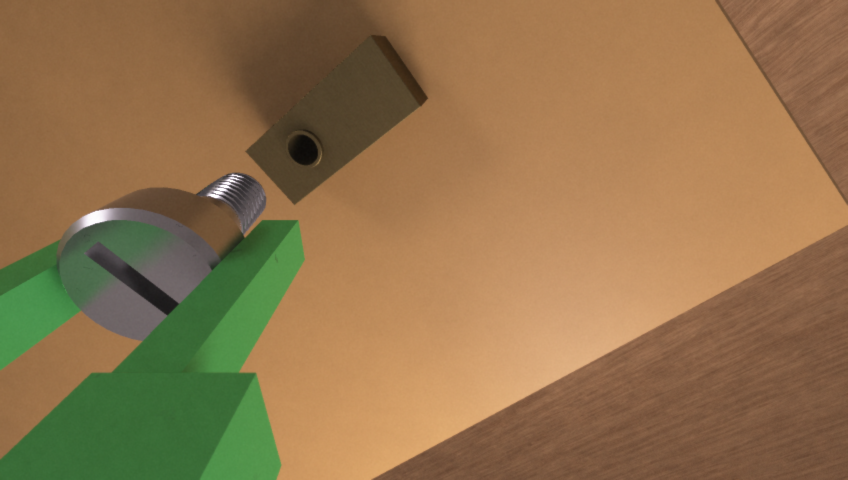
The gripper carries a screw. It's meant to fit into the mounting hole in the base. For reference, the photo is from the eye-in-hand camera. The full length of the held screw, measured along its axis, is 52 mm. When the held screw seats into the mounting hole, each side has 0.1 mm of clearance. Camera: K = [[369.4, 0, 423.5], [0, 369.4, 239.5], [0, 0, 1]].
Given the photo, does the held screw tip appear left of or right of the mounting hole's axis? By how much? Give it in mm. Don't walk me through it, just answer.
Right, 15 mm
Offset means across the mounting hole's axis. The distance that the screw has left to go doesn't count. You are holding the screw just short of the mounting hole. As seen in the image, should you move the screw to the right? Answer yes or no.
No
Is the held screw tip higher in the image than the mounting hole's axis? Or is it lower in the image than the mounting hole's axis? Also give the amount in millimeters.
Higher, 6 mm
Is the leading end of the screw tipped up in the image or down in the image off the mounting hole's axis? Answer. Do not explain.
Down
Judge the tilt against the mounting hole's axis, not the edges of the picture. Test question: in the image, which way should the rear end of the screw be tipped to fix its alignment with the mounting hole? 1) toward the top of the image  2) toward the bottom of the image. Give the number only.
2
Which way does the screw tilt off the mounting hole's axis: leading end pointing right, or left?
Left
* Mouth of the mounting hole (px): [303, 150]
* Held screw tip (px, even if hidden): [241, 195]
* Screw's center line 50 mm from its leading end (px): [148, 280]
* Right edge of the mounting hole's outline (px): [318, 150]
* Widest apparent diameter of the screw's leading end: 51 px
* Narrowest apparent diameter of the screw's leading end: 41 px
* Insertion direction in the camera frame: [0.12, -0.46, 0.88]
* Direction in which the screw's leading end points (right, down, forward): [-0.08, -0.43, 0.90]
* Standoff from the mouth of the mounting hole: 81 mm
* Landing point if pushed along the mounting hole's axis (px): [329, 138]
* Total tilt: 12°
